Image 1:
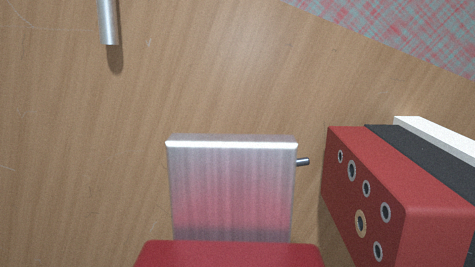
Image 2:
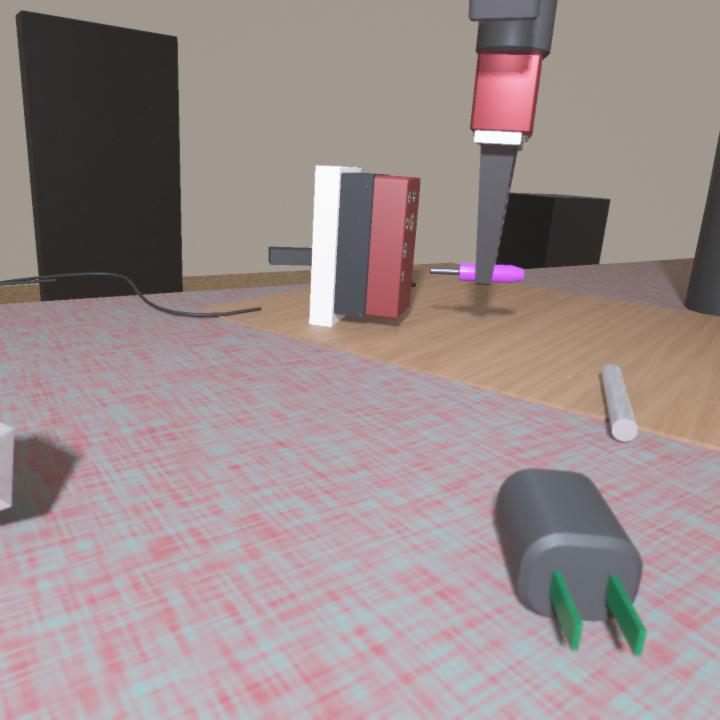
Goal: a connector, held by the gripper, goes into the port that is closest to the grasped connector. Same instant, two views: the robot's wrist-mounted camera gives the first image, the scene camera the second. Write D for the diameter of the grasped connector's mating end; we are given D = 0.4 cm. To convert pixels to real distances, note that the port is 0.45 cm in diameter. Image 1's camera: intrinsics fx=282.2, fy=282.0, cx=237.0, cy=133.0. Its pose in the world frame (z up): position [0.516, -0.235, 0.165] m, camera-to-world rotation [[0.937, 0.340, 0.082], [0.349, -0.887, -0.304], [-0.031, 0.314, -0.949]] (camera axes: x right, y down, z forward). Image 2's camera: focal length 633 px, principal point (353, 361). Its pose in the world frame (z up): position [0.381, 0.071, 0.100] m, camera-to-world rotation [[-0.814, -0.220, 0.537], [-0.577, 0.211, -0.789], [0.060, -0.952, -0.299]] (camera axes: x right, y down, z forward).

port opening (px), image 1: (340, 156)
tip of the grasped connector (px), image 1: (309, 160)
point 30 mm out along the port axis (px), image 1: (279, 155)
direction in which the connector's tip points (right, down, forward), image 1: [0.99, -0.15, -0.05]
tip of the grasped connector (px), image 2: (429, 270)
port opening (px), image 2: (402, 276)
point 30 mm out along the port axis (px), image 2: (451, 281)
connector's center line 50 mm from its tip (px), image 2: (512, 274)
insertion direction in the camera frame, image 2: [-0.96, -0.13, 0.23]
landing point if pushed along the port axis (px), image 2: (403, 267)
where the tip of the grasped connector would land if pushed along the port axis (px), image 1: (343, 161)
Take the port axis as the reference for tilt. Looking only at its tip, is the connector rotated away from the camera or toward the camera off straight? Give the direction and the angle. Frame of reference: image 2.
Toward the camera, 9°
